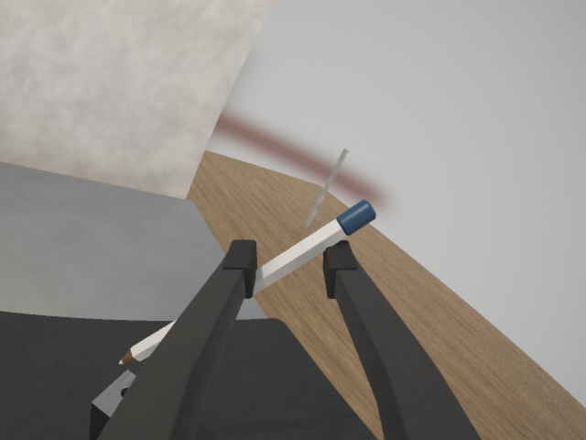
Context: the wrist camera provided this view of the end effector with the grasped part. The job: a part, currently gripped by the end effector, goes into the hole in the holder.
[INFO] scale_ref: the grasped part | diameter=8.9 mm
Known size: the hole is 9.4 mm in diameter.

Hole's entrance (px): (129, 393)
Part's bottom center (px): (119, 363)
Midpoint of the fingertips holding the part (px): (290, 255)
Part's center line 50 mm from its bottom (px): (188, 322)
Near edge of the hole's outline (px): (127, 399)
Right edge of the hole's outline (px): (136, 395)
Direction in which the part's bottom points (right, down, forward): [-0.83, 0.54, 0.11]
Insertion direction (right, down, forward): [-0.44, 0.85, 0.29]
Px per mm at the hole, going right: 1.7
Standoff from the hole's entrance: 30.1 mm
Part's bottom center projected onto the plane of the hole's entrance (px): (113, 394)
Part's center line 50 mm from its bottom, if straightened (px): (136, 290)
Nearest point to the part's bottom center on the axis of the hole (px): (136, 362)

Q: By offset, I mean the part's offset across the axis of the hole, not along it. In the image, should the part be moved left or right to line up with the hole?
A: Right

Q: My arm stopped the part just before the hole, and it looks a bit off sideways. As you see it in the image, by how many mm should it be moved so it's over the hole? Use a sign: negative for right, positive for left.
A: -8.5 mm

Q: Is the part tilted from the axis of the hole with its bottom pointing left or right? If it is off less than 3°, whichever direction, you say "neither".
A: Left

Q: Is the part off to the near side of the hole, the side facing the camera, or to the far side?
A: near

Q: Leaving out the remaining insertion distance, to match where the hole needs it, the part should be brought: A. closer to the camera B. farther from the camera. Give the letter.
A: B
